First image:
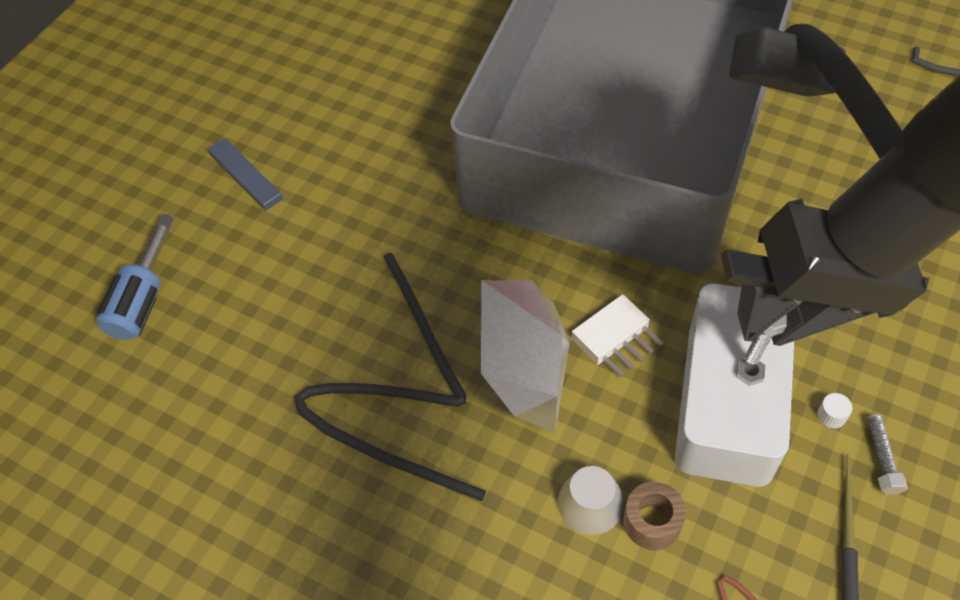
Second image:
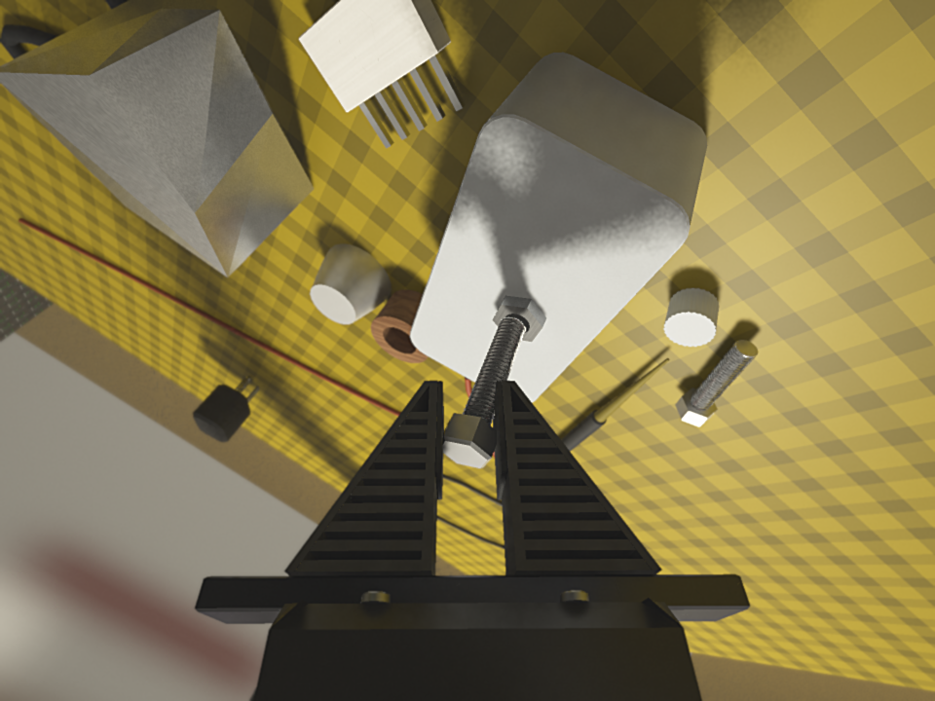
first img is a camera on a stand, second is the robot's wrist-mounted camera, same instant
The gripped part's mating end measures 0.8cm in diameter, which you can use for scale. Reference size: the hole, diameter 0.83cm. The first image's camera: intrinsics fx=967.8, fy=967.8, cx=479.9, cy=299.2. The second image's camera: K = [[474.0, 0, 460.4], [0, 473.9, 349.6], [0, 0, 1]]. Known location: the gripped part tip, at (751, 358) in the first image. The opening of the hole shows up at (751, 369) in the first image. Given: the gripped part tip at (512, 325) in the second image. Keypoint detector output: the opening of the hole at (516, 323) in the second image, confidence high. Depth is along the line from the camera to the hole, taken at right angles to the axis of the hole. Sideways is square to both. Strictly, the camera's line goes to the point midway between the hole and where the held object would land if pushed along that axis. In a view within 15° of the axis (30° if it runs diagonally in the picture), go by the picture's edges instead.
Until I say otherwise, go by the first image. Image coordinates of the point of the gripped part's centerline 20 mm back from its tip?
(761, 339)

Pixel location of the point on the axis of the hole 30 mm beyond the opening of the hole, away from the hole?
(762, 341)

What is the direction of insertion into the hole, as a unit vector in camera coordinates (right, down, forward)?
[0.05, 0.54, 0.84]

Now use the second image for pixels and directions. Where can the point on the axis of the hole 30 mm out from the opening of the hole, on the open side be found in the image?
(479, 399)

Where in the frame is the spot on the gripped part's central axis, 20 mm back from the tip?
(492, 379)

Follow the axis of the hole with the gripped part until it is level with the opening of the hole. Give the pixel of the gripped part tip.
(518, 314)

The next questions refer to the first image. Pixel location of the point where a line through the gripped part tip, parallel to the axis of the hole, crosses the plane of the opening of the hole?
(749, 362)

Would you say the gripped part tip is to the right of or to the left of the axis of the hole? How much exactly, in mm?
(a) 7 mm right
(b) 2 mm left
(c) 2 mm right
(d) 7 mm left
b

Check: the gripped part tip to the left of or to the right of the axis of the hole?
Left

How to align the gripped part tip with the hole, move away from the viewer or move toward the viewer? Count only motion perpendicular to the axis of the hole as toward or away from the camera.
Toward

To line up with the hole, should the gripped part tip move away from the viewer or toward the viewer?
Toward
